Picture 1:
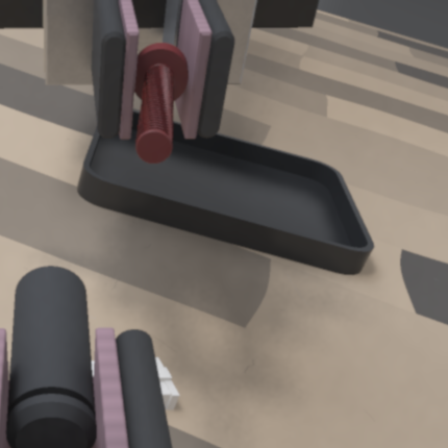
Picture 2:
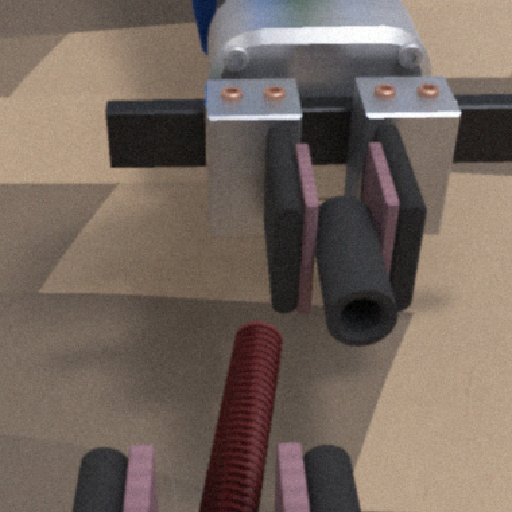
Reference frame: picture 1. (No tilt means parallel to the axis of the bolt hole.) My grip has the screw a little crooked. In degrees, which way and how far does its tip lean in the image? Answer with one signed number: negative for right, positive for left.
9°
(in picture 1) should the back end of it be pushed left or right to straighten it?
left
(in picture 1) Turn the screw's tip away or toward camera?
away
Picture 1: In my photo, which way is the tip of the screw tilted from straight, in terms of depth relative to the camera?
Toward the camera
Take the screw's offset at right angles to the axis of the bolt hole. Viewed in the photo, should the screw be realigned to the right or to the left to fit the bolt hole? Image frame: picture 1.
Left
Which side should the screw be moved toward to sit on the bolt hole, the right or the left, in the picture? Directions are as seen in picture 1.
left
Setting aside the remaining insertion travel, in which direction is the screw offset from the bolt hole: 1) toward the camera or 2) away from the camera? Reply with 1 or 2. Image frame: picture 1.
1
